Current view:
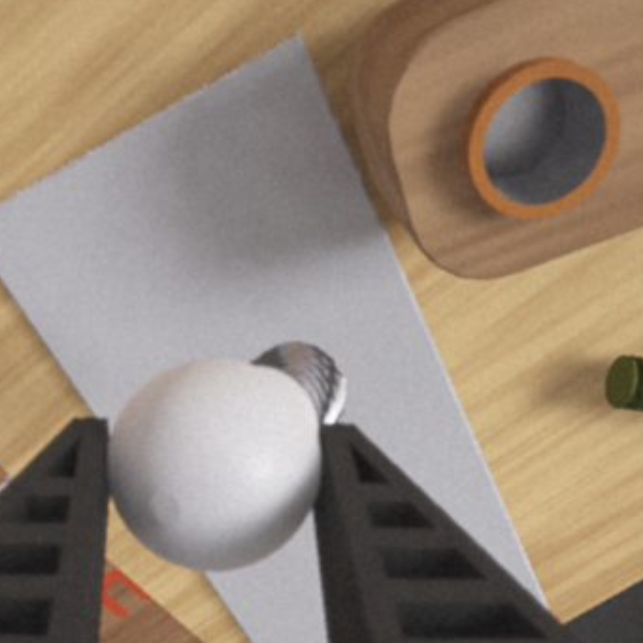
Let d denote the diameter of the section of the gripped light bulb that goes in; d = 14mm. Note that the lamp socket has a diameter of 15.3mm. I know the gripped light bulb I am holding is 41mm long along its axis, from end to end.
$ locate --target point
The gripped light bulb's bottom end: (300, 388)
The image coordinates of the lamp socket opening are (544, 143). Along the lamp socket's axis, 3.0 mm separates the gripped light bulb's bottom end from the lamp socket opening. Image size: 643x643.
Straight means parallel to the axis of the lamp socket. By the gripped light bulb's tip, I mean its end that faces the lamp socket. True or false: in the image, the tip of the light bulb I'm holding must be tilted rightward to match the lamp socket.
False
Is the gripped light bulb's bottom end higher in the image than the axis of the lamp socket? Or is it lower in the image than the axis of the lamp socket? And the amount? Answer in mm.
31 mm lower
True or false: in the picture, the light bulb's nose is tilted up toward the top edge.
False
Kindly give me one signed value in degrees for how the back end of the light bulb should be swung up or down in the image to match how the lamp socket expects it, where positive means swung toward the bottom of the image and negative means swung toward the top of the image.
+8°
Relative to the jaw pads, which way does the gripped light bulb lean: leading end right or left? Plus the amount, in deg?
26° right
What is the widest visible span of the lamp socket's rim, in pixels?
138
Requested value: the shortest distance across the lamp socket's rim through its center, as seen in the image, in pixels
112
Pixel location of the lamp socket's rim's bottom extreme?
(533, 205)
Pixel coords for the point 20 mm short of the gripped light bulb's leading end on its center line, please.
(244, 437)
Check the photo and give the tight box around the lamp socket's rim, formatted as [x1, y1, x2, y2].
[483, 77, 606, 205]
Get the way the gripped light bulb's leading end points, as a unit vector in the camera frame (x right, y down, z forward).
[0.40, -0.37, 0.84]
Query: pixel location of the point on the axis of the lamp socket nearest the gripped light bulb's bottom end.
(553, 149)
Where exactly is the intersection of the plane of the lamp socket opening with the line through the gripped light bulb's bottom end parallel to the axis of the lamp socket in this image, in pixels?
(297, 378)
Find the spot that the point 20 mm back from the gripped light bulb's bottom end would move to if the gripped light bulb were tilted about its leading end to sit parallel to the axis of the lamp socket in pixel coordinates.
(318, 464)
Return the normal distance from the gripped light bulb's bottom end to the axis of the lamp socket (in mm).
43
